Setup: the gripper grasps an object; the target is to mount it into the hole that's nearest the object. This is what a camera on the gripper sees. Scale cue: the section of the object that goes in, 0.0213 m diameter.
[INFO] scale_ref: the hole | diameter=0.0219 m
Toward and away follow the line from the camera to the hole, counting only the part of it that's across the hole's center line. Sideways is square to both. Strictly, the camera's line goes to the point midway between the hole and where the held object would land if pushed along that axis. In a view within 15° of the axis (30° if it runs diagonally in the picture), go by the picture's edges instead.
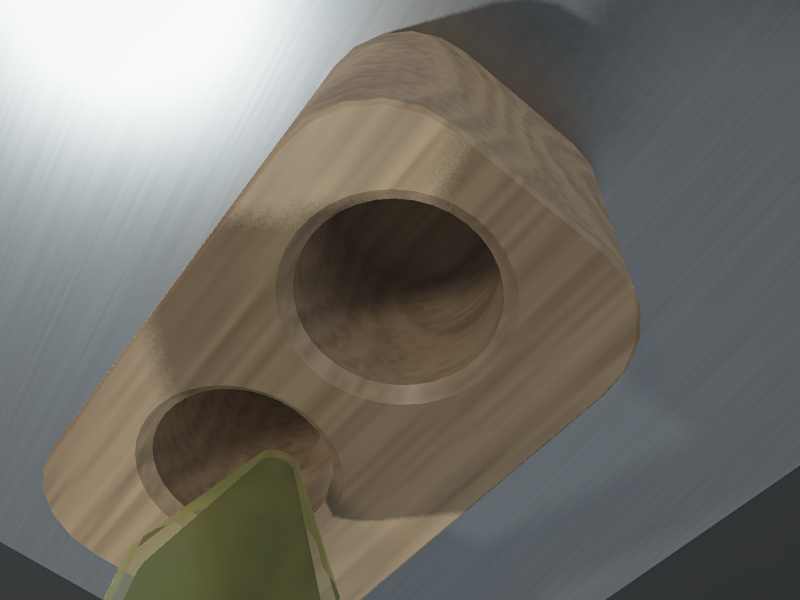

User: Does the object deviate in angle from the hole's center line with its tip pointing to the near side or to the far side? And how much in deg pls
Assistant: 0.0 degrees
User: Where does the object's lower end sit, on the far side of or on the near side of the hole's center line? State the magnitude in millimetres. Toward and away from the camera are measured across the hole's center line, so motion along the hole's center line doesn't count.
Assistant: Near side, 3.9 mm
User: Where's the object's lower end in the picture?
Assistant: [276, 468]
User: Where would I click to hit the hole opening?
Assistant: [239, 472]
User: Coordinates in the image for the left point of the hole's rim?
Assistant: [149, 442]
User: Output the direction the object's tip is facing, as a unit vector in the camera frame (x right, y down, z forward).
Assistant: [0.09, -0.48, 0.87]
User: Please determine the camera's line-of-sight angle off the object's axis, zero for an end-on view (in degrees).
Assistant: 42.8 degrees
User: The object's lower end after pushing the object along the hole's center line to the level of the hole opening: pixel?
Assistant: [279, 459]
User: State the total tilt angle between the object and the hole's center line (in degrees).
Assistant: 0.0 degrees
